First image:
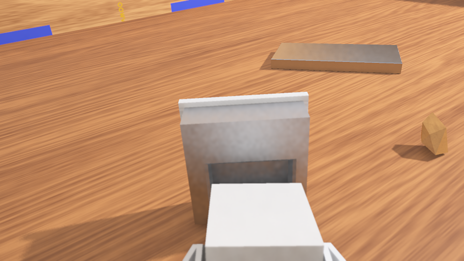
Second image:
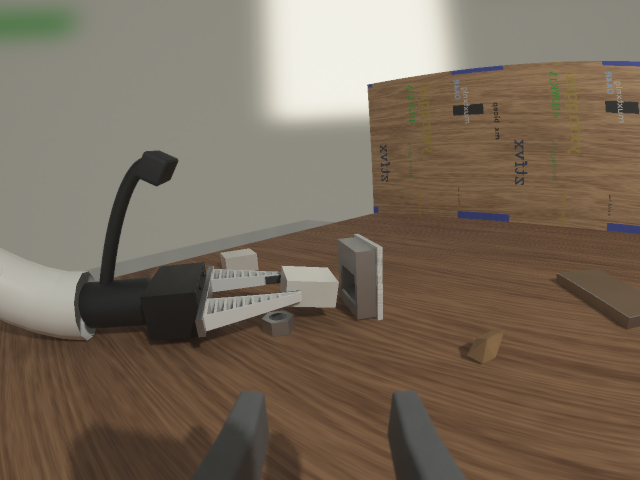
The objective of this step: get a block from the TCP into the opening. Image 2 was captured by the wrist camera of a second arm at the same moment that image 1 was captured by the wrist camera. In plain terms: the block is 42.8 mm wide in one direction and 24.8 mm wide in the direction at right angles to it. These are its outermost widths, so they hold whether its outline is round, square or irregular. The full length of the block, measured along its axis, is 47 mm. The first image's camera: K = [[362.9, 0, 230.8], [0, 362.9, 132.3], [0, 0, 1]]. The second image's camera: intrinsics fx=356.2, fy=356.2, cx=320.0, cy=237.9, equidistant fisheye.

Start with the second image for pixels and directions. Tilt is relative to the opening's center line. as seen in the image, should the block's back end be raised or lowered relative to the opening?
it should be lowered.

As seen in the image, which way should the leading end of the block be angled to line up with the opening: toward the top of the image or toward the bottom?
top

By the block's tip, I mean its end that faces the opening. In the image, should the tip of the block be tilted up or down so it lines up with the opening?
up

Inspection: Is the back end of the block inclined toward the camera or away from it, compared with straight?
The back end is inclined 3° toward the camera.

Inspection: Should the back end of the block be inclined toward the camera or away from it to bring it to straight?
The back end should be inclined 3° away from the camera.

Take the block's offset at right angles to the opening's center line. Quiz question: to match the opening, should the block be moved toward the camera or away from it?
Away from it

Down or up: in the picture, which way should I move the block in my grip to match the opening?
up

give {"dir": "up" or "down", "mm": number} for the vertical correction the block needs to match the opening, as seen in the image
{"dir": "up", "mm": 1.2}
